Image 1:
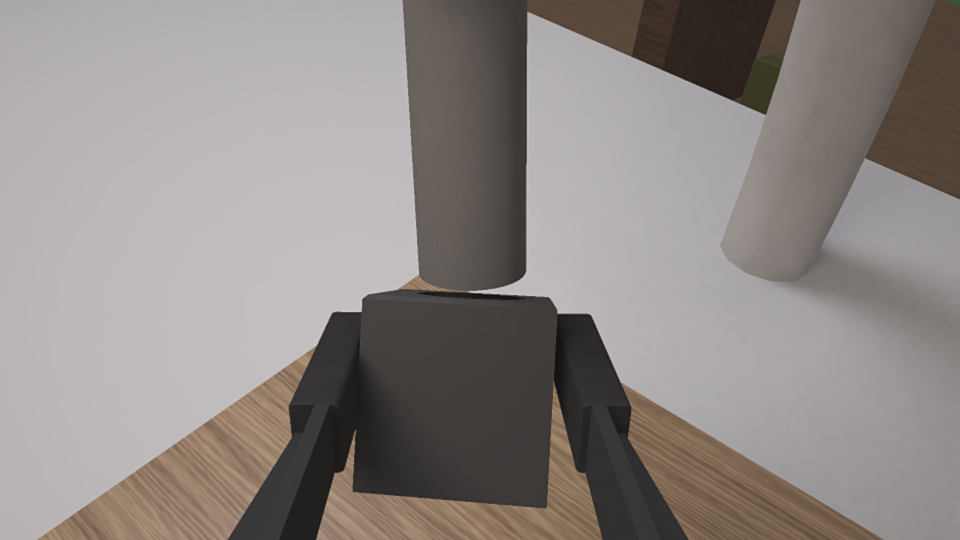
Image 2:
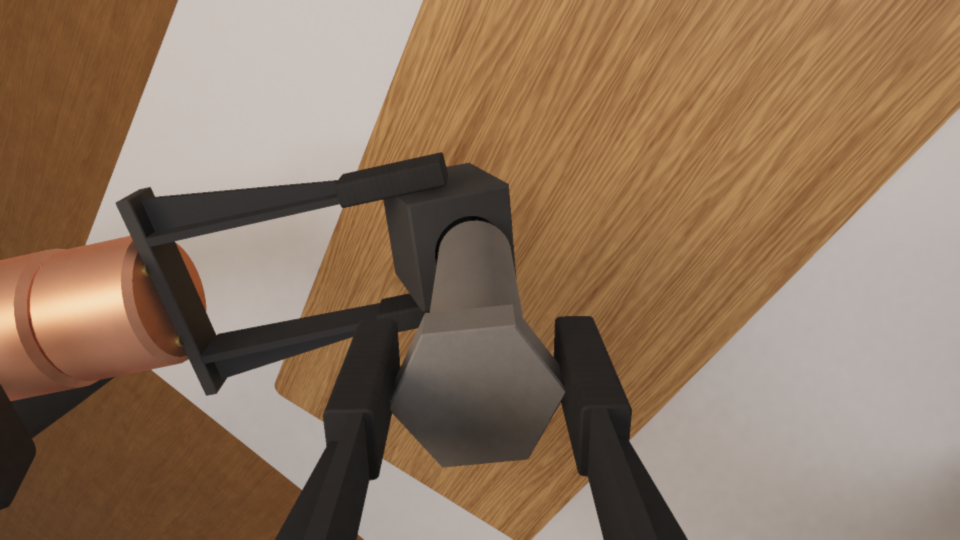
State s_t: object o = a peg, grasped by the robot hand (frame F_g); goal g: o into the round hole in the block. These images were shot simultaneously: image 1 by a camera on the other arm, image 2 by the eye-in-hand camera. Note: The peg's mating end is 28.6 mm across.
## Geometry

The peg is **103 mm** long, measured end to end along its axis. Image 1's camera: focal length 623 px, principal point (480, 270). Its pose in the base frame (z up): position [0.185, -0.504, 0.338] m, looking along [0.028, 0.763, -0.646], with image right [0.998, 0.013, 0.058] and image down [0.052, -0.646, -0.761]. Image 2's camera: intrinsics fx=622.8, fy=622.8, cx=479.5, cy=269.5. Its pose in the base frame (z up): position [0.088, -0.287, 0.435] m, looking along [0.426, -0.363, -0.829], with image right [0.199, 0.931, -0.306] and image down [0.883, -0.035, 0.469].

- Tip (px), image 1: (472, 270)
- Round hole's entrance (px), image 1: (471, 295)
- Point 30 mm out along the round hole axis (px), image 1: (477, 183)
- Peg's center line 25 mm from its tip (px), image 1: (470, 178)
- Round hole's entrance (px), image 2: (469, 250)
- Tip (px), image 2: (475, 255)
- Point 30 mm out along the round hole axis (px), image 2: (497, 276)
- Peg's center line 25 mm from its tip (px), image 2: (475, 279)
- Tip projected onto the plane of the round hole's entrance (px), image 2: (469, 250)
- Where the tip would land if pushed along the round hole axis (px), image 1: (471, 295)
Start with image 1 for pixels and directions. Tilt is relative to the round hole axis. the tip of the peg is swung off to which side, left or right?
right
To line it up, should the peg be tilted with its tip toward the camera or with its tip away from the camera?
Tilt it 20° with its tip toward the camera.
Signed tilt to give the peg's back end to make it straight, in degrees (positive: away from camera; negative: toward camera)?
+20°
